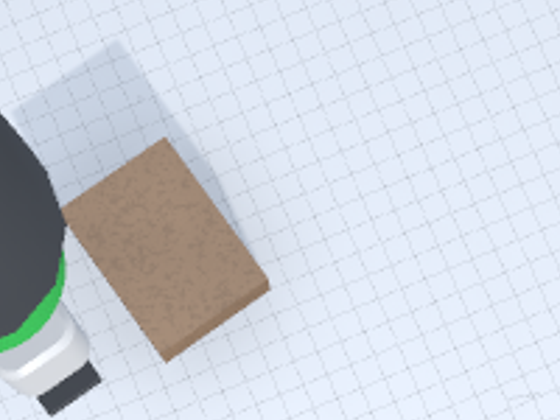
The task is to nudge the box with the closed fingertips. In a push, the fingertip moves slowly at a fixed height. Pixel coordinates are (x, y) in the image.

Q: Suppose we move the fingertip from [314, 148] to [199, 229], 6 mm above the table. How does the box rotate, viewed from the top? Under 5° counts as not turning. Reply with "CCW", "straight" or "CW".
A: straight
